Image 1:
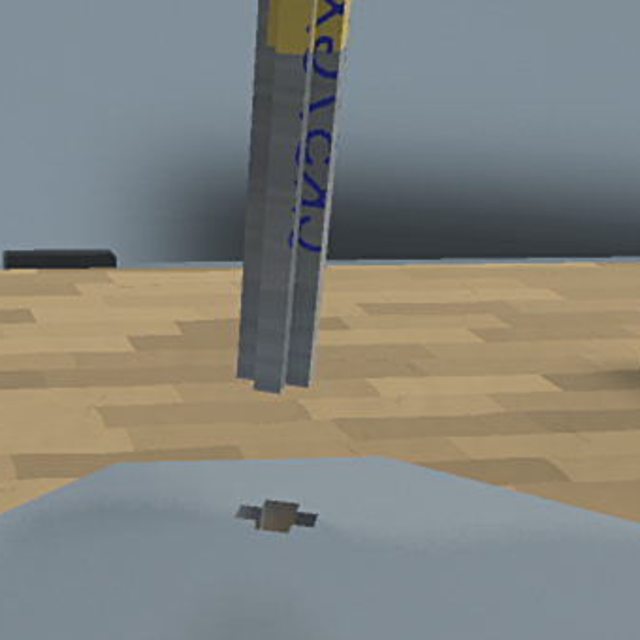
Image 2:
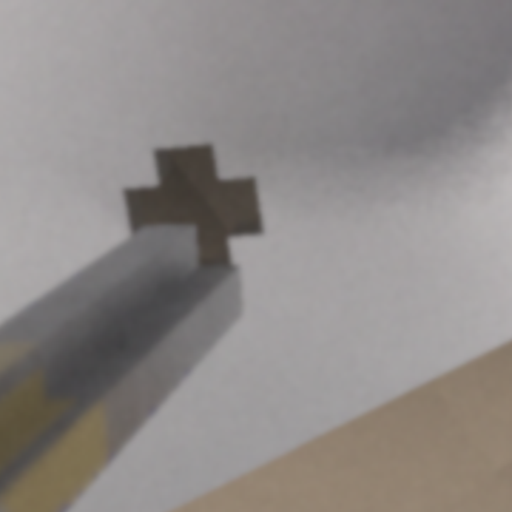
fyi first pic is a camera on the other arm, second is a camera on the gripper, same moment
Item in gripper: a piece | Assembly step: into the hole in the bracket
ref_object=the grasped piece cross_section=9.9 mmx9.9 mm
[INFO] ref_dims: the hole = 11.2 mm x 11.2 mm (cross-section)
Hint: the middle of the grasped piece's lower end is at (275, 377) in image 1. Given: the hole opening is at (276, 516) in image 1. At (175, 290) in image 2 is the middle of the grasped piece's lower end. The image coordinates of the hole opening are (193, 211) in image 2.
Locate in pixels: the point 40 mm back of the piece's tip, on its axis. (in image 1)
(300, 47)
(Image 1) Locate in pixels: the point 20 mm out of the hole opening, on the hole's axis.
(289, 376)
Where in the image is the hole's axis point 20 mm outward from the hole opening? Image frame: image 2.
(145, 284)
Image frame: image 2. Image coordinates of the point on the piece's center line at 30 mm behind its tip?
(66, 387)
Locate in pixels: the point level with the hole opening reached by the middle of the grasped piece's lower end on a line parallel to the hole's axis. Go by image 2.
(219, 220)
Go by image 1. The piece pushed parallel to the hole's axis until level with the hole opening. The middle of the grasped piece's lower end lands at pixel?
(263, 511)
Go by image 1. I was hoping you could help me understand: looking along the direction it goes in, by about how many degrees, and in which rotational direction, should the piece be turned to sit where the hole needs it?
4° counterclockwise
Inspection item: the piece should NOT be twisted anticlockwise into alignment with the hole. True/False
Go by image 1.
False
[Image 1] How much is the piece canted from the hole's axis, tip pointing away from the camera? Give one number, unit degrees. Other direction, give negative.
7
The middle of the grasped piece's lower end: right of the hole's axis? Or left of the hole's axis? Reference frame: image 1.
Left
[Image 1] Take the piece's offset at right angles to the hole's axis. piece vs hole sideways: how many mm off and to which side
2 mm, left
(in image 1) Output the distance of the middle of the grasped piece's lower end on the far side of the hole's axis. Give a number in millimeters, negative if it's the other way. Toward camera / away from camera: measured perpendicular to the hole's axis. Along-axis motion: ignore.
1
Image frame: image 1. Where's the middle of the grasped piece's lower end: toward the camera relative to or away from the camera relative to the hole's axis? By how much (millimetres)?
Away, 1 mm
